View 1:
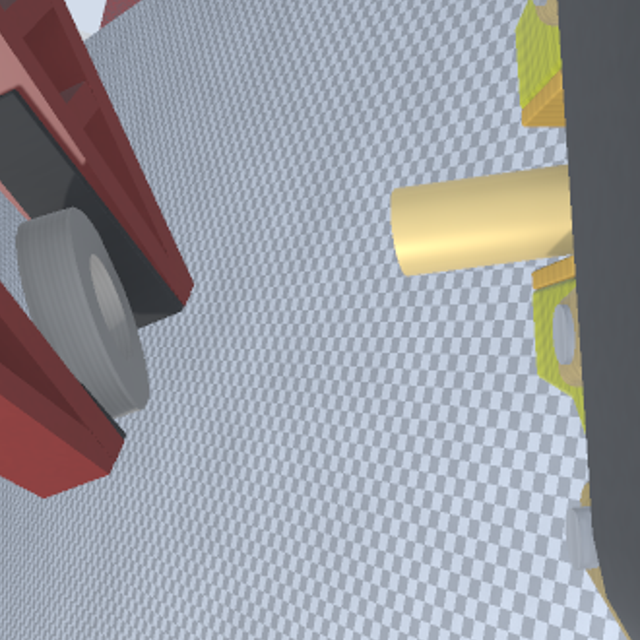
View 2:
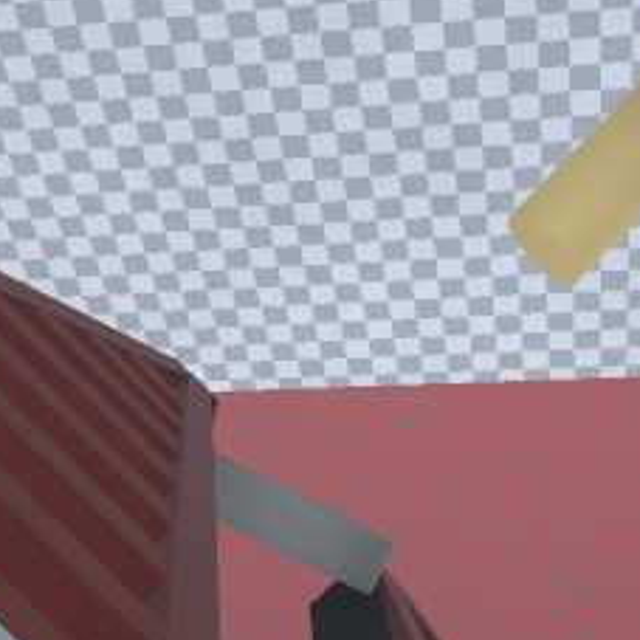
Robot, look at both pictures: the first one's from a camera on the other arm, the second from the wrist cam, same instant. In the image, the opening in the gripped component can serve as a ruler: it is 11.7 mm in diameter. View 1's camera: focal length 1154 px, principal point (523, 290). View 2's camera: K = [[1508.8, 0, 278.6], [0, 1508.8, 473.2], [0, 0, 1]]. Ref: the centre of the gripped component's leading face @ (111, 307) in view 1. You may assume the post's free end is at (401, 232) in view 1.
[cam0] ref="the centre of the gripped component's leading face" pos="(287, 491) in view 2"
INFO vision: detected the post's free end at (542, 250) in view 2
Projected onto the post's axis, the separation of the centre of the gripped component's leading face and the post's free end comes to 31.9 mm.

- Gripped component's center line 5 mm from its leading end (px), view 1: (63, 323)
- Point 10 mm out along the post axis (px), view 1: (302, 245)
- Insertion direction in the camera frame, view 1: [0.99, -0.13, -0.11]
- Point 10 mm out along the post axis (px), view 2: (468, 326)
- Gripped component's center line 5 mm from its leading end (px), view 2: (263, 540)
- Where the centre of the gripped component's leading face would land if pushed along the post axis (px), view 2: (520, 251)
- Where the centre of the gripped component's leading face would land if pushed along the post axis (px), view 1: (412, 268)
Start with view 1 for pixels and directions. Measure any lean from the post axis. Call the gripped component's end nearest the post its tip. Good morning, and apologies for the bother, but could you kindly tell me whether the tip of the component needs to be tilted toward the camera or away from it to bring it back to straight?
Toward
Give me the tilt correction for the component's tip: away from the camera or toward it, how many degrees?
Toward the camera, 15.6°
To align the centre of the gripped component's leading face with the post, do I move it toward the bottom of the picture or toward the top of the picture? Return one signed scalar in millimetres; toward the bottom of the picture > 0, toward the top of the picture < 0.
-3.7
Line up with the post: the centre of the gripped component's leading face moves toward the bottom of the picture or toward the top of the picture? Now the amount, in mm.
3.7 mm up
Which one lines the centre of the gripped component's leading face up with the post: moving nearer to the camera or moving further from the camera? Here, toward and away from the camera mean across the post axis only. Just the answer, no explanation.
Nearer
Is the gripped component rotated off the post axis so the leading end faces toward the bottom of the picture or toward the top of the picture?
Up
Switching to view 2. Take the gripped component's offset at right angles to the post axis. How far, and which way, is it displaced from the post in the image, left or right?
1.4 mm left
